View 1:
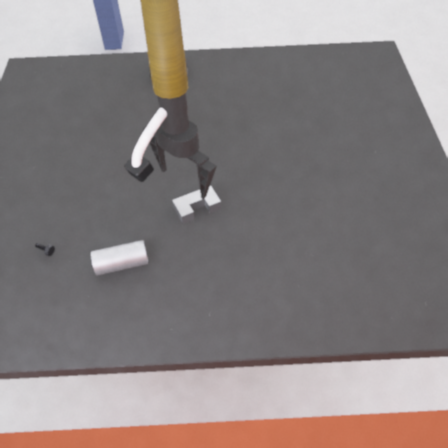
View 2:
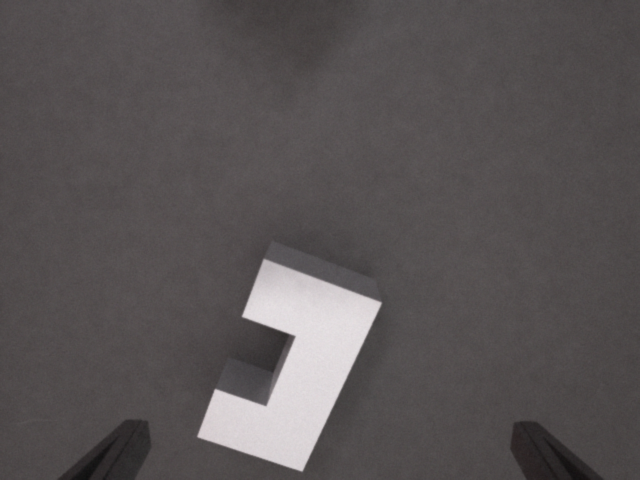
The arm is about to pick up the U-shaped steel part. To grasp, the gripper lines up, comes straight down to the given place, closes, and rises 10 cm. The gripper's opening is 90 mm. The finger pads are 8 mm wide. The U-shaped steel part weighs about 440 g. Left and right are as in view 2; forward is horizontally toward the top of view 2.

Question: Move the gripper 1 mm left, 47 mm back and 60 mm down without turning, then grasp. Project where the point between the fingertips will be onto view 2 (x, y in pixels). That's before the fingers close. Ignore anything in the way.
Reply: [326, 425]

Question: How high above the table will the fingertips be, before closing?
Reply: 5 mm

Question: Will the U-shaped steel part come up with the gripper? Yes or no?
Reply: No

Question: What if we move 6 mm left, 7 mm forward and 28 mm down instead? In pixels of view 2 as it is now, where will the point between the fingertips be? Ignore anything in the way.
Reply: [310, 349]

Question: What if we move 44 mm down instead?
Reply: [328, 343]

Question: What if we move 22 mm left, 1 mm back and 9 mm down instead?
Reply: [246, 410]

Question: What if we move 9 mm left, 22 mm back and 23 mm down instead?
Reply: [300, 438]
